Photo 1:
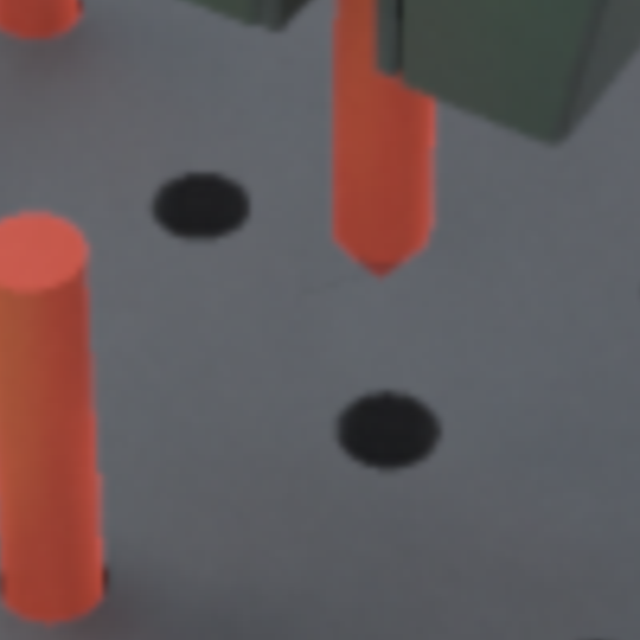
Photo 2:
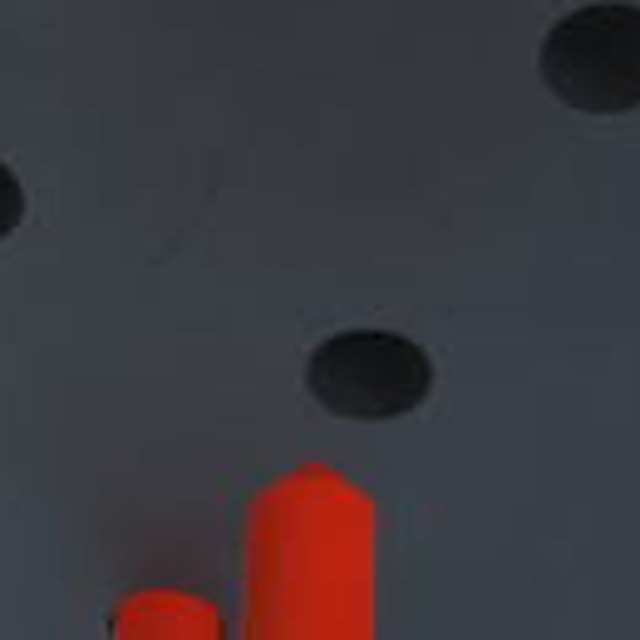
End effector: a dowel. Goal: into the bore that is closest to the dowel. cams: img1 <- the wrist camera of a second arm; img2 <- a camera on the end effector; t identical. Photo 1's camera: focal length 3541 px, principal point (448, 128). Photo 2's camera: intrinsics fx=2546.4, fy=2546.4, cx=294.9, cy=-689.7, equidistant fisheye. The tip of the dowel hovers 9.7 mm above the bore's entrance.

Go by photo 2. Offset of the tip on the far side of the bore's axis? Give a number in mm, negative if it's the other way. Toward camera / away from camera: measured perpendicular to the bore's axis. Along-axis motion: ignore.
-2.7

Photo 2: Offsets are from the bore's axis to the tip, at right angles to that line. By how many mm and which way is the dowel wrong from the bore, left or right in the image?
2.4 mm left

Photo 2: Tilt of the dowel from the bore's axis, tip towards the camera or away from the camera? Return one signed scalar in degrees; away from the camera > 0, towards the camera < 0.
0

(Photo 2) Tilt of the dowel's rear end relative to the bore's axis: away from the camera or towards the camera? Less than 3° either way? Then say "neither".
neither
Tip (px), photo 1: (379, 269)
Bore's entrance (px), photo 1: (387, 430)
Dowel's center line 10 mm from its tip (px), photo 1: (383, 141)
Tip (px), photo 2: (314, 469)
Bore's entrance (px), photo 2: (369, 375)
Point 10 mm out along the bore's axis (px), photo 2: (365, 517)
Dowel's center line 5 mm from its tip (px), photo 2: (310, 546)
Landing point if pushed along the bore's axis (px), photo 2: (321, 333)
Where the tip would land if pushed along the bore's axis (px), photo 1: (376, 385)
